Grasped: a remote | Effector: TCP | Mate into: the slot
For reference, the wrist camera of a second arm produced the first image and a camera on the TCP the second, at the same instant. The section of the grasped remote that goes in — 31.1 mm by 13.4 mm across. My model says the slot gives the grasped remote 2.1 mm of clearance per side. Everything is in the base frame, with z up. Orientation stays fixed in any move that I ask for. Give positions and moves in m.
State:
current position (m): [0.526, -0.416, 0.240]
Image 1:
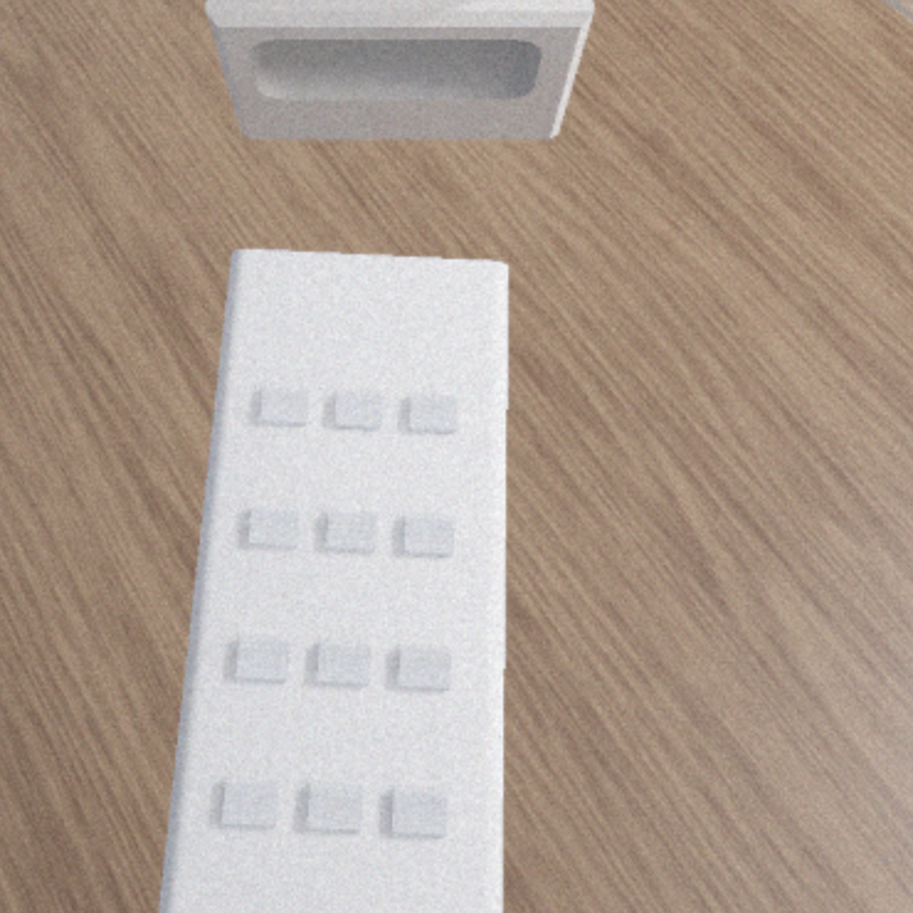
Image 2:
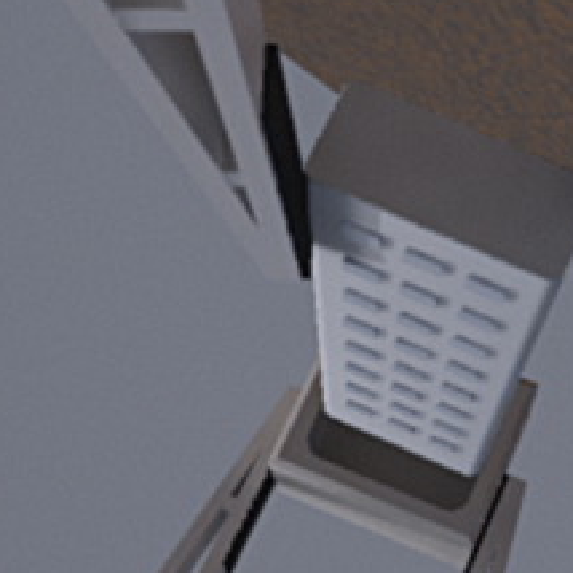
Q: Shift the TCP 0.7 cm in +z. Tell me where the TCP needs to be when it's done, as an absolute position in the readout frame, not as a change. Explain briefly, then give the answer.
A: Now at [0.526, -0.416, 0.240]
Move by [0.000, 0.000, 0.007]
x: 0.526 + 0.000 = 0.526
y: -0.416 + 0.000 = -0.416
z: 0.240 + 0.007 = 0.247
=> [0.526, -0.416, 0.247]
